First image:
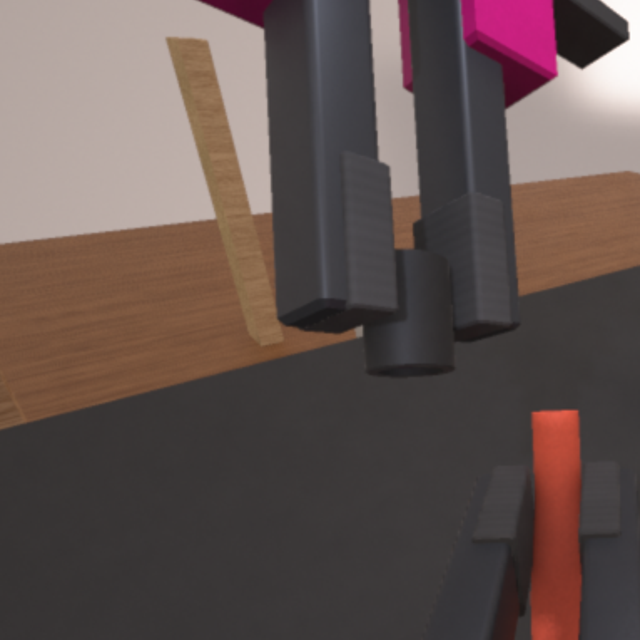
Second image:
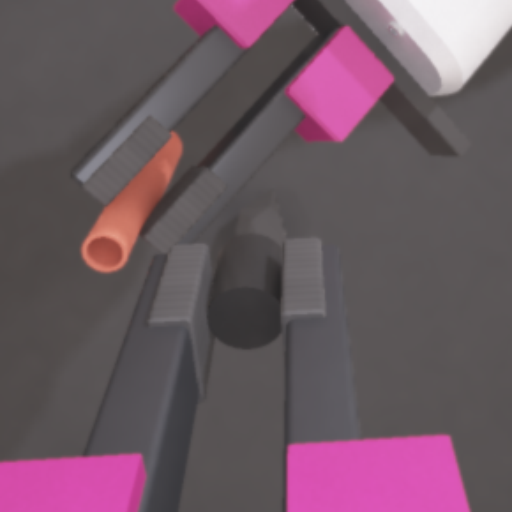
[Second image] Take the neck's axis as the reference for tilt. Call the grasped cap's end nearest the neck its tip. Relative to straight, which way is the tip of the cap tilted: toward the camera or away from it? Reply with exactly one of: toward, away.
toward
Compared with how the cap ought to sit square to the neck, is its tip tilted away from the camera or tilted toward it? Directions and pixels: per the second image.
Toward it
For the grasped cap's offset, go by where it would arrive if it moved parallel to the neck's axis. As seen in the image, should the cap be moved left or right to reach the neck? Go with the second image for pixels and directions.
Left
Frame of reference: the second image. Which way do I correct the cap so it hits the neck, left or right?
left
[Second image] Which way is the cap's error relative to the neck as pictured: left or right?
Right
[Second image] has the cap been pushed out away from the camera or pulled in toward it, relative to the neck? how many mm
pulled in toward the camera, 12.8 mm
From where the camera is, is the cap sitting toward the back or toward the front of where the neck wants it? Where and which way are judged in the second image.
front
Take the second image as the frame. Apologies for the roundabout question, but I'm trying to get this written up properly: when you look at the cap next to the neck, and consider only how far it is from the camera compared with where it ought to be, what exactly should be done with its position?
Move it farther from the camera
